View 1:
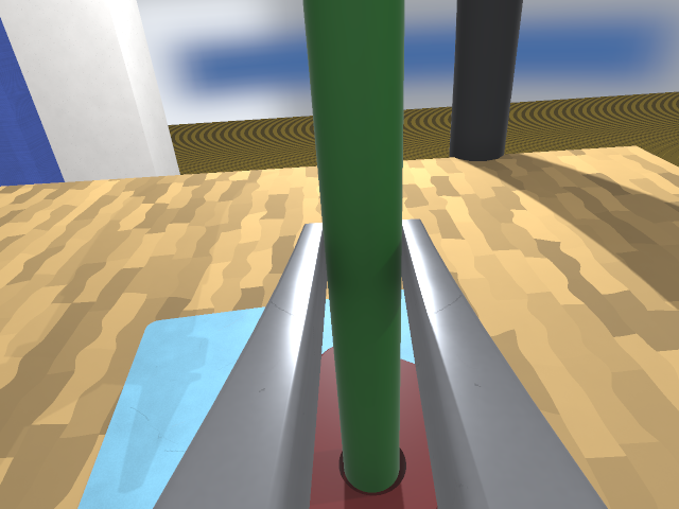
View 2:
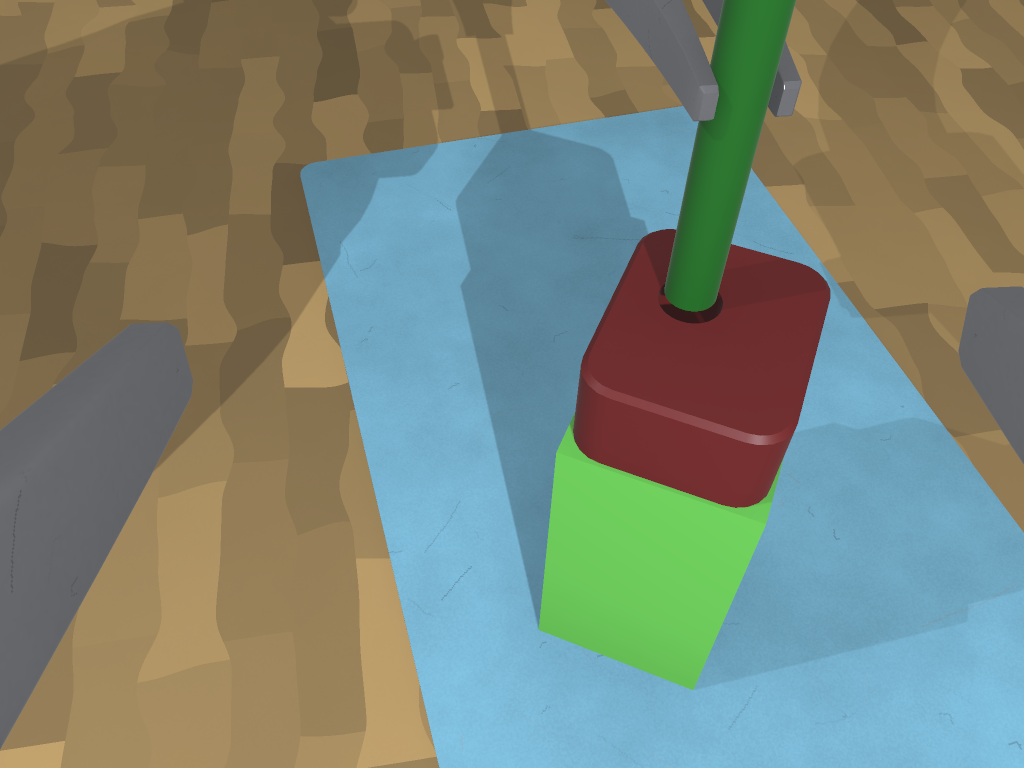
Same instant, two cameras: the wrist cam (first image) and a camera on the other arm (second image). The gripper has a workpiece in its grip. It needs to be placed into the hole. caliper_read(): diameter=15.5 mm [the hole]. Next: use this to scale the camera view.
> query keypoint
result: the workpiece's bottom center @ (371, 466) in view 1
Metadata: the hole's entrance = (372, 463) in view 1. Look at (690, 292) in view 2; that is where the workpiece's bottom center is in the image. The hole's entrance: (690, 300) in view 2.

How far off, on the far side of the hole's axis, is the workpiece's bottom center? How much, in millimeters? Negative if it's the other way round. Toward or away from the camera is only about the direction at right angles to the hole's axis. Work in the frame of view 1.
-1.4
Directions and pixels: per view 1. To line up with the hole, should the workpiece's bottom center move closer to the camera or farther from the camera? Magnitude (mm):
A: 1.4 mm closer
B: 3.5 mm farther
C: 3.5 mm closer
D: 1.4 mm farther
D
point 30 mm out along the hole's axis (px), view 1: (368, 367)
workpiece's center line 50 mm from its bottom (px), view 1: (364, 282)
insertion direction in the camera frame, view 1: [0.06, 0.86, 0.50]
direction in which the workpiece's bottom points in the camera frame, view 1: [0.06, 0.86, 0.50]
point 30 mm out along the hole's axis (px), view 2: (714, 199)
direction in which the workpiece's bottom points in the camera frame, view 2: [-0.03, 0.65, 0.76]
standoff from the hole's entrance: 1.0 mm
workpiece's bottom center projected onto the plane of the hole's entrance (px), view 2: (689, 295)
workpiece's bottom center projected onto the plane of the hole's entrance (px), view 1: (371, 468)
